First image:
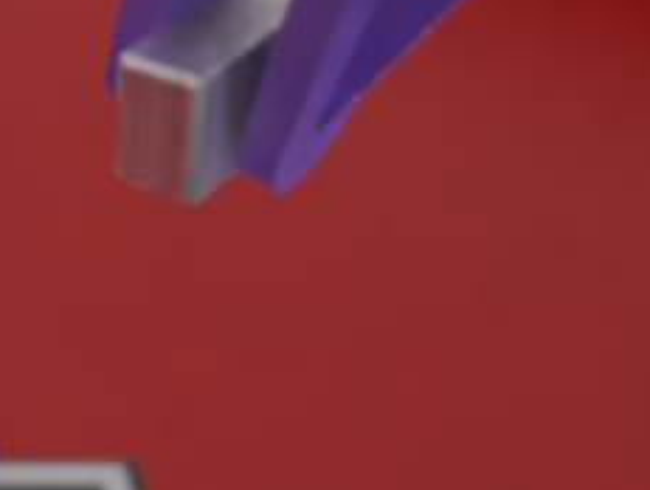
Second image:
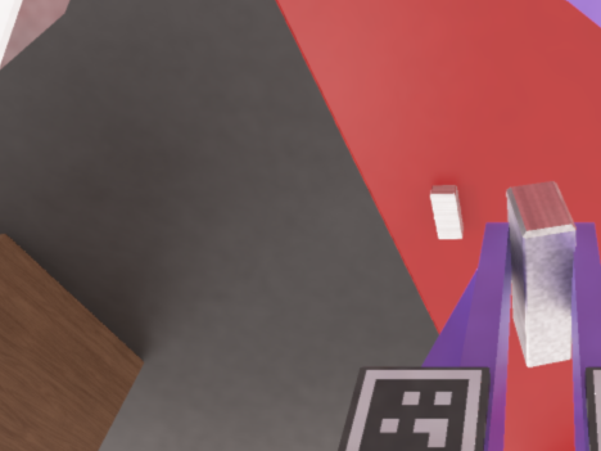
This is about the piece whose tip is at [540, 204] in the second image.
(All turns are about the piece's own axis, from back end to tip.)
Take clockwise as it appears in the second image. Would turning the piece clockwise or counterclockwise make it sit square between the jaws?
clockwise
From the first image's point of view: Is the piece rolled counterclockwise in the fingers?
yes
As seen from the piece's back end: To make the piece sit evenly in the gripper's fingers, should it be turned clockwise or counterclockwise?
counterclockwise
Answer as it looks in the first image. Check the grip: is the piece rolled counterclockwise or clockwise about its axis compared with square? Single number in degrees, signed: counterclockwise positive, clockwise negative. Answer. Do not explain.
14
